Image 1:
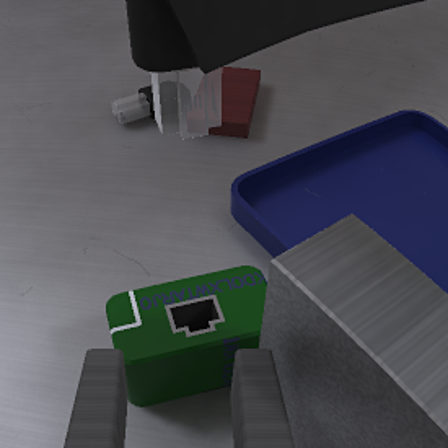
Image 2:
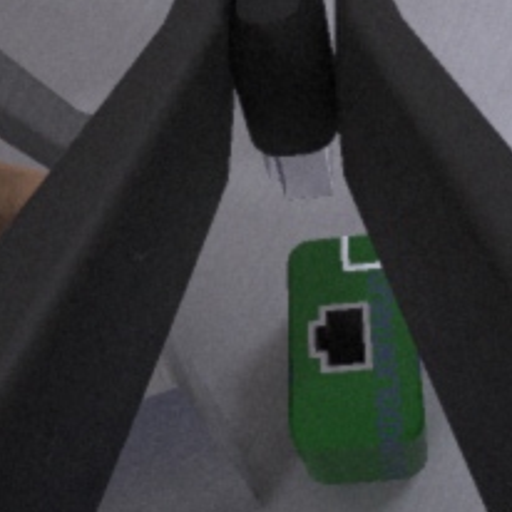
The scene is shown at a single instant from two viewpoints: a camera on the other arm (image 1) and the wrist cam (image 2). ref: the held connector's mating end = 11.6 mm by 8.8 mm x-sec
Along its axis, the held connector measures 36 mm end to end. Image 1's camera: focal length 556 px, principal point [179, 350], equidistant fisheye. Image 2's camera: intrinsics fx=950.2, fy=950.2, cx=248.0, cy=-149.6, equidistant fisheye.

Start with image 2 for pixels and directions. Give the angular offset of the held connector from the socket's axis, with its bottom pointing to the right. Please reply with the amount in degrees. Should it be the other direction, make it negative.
0.0
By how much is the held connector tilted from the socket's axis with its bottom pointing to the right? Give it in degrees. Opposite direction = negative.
0.0
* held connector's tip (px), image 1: [187, 122]
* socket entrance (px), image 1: [194, 313]
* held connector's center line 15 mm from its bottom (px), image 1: [185, 55]
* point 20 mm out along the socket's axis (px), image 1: [192, 265]
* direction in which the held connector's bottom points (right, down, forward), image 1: [0.04, 0.54, 0.84]
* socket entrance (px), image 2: [345, 336]
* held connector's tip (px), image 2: [308, 164]
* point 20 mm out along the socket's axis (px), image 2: [334, 292]
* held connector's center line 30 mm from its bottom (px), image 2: [276, 23]
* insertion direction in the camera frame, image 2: [0.17, 0.79, 0.58]
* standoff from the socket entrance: 62 mm
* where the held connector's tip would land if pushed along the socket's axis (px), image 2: [349, 338]
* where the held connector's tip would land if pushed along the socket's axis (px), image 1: [195, 311]
